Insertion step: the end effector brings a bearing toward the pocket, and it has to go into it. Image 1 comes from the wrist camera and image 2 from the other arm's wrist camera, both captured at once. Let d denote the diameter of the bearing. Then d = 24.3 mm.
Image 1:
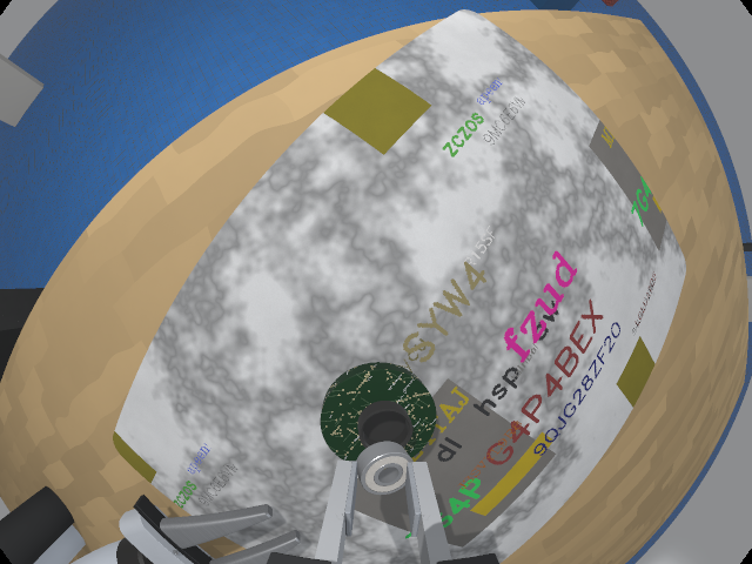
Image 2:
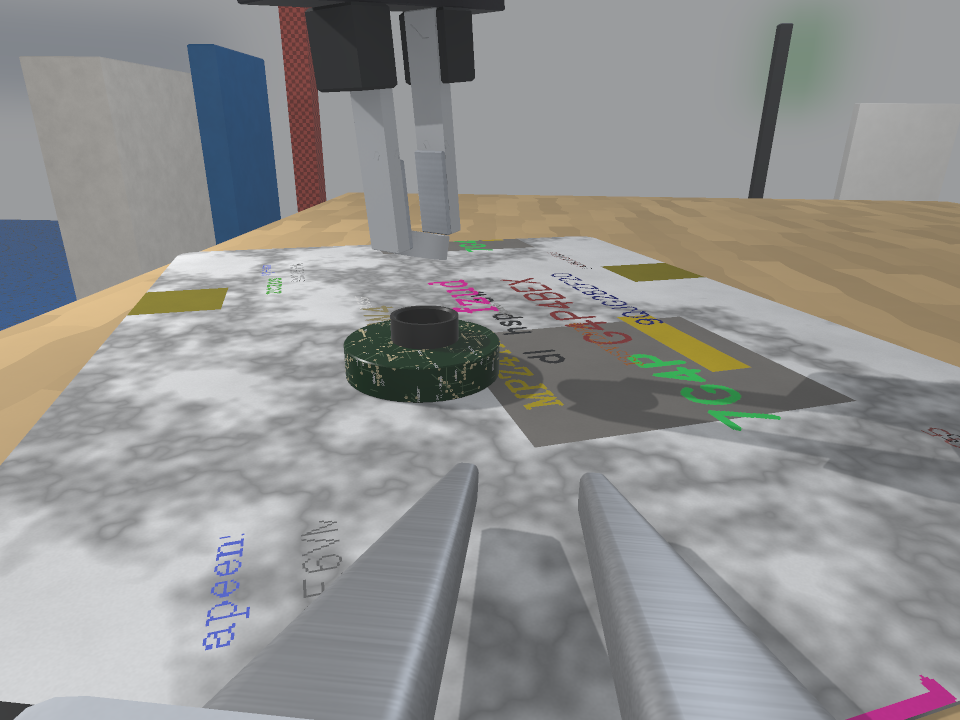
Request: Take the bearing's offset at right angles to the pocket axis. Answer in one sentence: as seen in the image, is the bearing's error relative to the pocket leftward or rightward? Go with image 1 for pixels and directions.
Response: Its error is leftward.

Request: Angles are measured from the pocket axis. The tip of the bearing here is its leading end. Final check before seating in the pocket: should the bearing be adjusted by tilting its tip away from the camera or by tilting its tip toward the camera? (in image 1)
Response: It should be adjusted by tilting its tip 3° away from the camera.

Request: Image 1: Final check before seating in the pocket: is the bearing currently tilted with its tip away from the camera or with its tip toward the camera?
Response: It is tilted with its tip 3° toward the camera.

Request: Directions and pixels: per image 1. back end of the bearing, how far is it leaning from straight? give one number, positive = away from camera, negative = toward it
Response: +3°

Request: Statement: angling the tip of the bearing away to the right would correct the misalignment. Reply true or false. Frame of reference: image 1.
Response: true

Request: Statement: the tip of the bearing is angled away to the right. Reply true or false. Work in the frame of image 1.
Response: false
